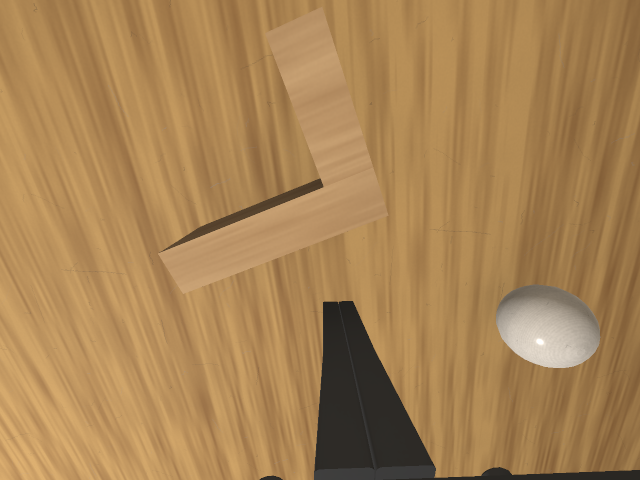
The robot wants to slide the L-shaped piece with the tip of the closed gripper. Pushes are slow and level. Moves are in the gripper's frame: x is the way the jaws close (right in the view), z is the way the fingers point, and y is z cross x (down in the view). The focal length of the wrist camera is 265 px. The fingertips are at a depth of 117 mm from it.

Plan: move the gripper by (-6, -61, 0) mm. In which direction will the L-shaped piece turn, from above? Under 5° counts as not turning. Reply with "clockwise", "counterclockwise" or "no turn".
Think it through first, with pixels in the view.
The push goes from (337, 317) to (322, 174).
In the view, it goes mostly up.
The center of mass is at (292, 185).
The push's line passes right of the center of mass.
Pushing up, right of the center of mass, turns it counterclockwise.
Answer: counterclockwise

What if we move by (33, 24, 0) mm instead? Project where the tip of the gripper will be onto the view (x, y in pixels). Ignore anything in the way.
(406, 358)
